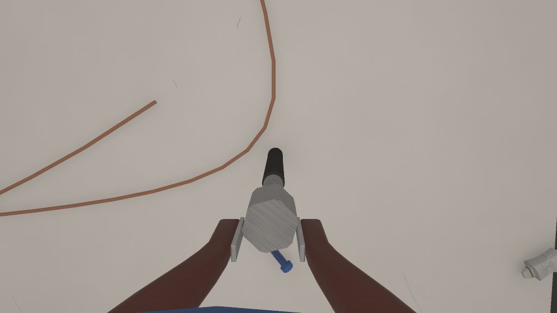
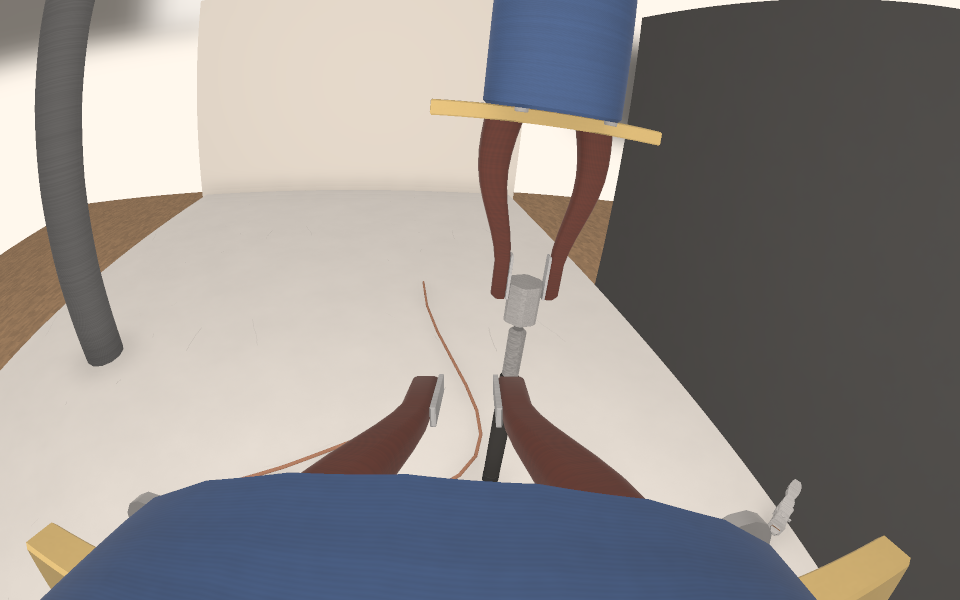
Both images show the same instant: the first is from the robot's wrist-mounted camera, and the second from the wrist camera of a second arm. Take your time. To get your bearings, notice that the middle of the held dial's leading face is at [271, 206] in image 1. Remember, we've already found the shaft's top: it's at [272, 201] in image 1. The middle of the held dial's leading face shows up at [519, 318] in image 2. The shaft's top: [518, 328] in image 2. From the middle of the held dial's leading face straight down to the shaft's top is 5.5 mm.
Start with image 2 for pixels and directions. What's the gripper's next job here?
It's lined up and straight, so push it straight on.
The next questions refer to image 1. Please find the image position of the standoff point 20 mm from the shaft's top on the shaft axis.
[270, 220]
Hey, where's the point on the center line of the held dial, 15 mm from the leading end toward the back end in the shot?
[270, 220]
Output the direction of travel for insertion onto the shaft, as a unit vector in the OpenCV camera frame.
[0.00, -0.15, 0.99]
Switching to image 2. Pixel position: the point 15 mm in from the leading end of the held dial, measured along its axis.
[524, 291]
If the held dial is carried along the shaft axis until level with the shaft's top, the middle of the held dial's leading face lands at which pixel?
[517, 328]
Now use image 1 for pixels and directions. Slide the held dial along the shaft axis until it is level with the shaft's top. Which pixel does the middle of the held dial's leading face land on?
[271, 201]
